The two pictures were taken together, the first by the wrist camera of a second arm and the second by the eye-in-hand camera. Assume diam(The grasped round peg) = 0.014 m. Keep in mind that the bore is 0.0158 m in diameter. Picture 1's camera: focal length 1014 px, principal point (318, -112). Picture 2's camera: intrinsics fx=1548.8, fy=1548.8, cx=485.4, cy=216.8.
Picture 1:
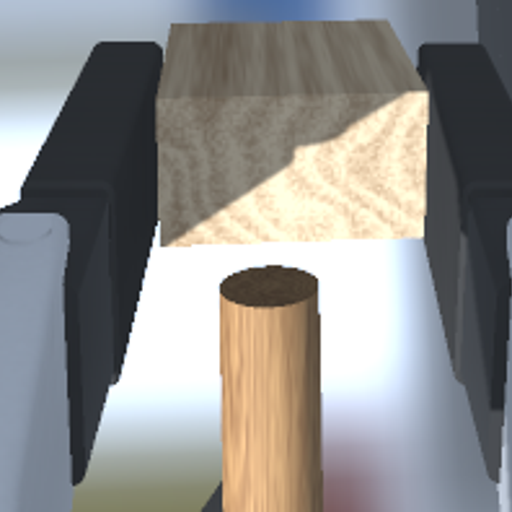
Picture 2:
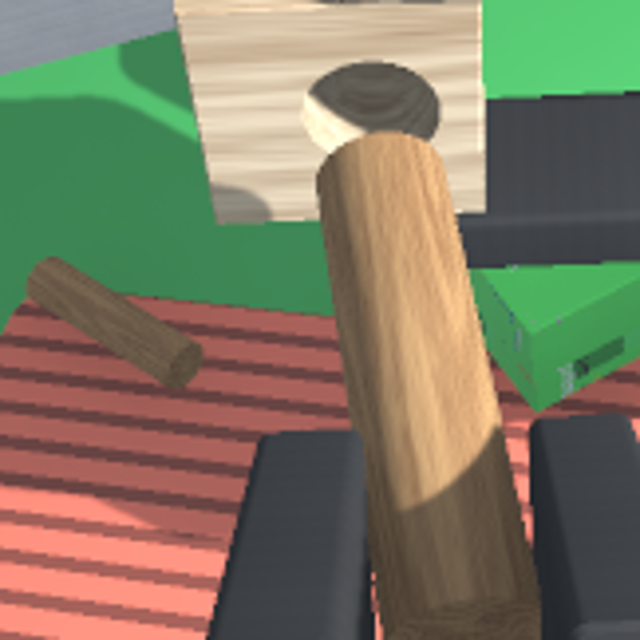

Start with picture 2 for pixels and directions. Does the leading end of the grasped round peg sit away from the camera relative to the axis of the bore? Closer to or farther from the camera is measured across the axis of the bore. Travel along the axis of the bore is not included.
No

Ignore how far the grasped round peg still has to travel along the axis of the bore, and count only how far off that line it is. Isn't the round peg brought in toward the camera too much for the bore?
Yes

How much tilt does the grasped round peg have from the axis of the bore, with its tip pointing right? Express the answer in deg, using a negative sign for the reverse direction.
-7

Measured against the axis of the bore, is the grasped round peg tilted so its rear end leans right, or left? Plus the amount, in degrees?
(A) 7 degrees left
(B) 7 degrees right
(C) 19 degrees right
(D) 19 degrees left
B

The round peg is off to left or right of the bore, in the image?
Right

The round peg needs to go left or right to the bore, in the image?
Left
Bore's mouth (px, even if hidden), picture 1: (282, 198)
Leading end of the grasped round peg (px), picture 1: (269, 285)
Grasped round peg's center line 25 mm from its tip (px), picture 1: (272, 463)
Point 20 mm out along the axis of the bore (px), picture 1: (281, 333)
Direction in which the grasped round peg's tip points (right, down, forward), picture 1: [-0.02, -1.00, -0.03]
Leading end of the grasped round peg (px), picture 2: (380, 178)
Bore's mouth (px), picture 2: (372, 113)
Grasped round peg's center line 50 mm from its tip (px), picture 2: (457, 590)
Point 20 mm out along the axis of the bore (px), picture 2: (373, 243)
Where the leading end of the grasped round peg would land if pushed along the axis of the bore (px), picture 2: (379, 101)
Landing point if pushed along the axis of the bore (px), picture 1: (269, 202)
